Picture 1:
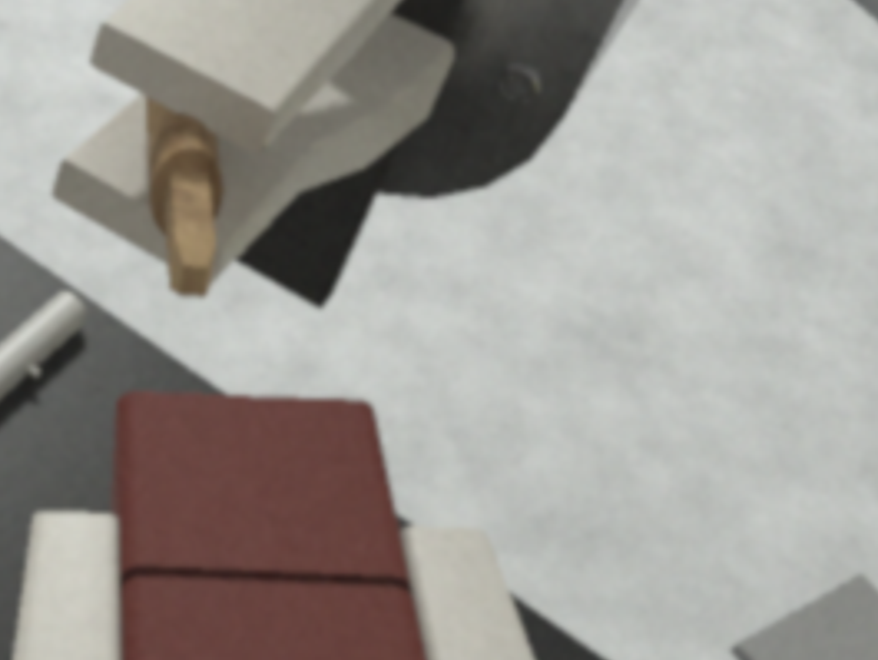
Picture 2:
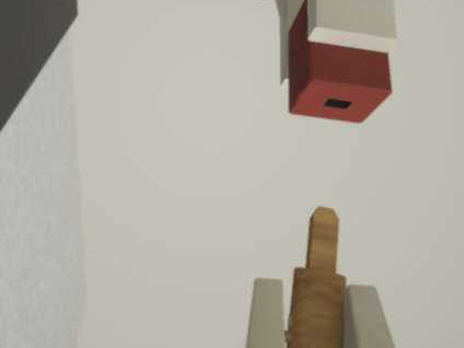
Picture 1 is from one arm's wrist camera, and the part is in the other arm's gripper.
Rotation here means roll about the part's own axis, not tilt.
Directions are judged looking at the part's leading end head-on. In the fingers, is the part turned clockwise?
no
